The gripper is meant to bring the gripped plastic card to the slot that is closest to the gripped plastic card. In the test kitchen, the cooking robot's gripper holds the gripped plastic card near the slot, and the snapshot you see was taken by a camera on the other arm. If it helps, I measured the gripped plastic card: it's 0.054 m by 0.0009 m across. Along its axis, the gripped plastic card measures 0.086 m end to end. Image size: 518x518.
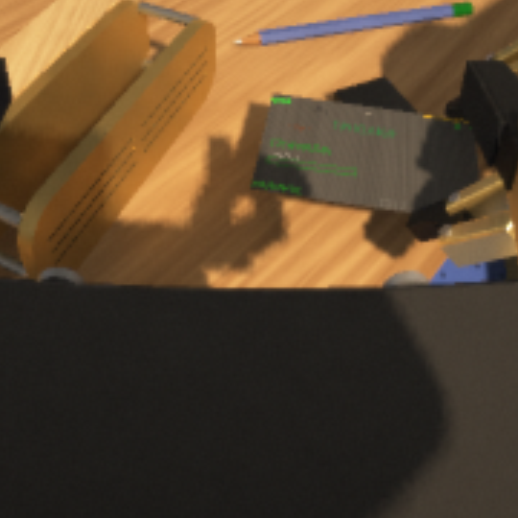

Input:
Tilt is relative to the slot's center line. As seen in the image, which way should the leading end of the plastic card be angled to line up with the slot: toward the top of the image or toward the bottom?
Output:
top

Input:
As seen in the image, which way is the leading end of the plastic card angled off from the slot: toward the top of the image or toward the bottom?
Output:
bottom

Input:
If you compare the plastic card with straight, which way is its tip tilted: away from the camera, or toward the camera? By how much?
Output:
Toward the camera, 10 degrees
